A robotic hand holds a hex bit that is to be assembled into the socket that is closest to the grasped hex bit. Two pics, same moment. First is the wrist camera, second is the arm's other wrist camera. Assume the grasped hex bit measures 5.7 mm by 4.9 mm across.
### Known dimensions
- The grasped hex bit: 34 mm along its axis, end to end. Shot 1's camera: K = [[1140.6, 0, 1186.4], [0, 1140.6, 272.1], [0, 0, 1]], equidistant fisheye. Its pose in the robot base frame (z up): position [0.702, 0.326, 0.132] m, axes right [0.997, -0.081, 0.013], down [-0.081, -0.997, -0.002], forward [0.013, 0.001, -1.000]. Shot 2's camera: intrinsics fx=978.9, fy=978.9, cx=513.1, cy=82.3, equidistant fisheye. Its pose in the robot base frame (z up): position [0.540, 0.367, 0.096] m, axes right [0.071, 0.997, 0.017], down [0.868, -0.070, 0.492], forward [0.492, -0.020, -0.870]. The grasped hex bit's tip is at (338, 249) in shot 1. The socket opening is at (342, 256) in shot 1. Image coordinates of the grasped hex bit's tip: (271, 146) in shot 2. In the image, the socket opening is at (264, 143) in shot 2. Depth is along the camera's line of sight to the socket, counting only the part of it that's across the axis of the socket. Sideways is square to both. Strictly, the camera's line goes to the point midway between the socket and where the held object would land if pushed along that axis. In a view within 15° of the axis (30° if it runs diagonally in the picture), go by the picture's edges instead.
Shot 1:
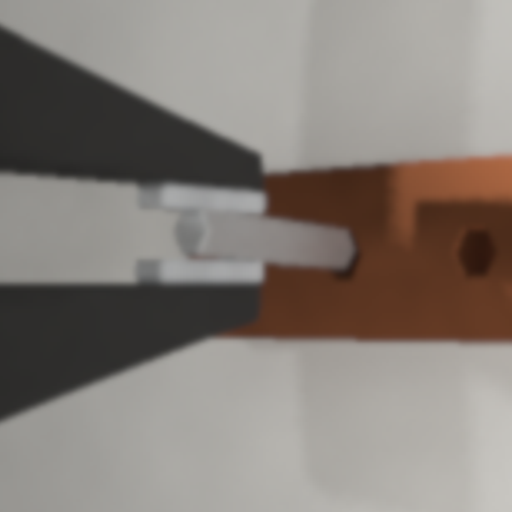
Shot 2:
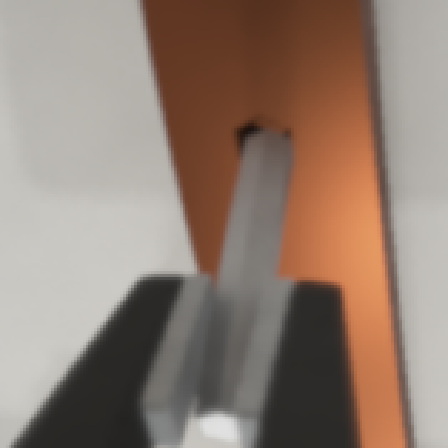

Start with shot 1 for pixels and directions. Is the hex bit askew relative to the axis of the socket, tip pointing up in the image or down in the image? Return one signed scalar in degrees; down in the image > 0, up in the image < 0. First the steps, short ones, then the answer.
Tip at (338, 249)
30 mm back along its center line: (211, 234)
If it were straight, that would be at (178, 244)
The difference has a component of 10.8 px up in the image
At about 9.25 px/mm, that's 10.8 / 9.25 = 1.2 mm
Its rear end leans asin(1.2 / 30) = 2° that way, so its tip points down in the image
Answer: 2

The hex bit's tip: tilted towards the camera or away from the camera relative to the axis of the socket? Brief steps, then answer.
Tip at (338, 249)
30 mm back along its center line: (211, 234)
If it were straight, that would be at (178, 244)
The difference has a component of 29.8 px towards the camera
At about 5.32 px/mm, that's 29.8 / 5.32 = 5.6 mm
Its rear end leans asin(5.6 / 30) = 11° that way, so its tip points away from the camera
Answer: away

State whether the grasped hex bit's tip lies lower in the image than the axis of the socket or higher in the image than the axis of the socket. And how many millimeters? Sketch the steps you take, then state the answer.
Tip at (338, 249), socket at (342, 256)
Gap along the axis ≈ 0.6 mm
Pushed straight in, it lands at (341, 249)
Its miss has a component of 6.9 px up in the image
Scale that way ≈ 7.65 px/mm
Offset = 6.9 / 7.65 = 0.9 mm
Answer: higher, 0.9 mm
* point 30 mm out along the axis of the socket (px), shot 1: (182, 252)
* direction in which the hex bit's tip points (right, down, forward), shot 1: [-0.20, 0.04, 0.98]
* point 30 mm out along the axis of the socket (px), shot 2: (197, 339)
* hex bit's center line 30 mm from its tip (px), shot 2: (230, 386)
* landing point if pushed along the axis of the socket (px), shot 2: (272, 143)

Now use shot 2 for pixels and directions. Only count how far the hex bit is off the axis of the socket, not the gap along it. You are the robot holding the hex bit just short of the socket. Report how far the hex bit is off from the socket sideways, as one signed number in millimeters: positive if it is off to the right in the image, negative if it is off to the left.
+0.8 mm

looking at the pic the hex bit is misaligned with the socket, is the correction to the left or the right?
to the left
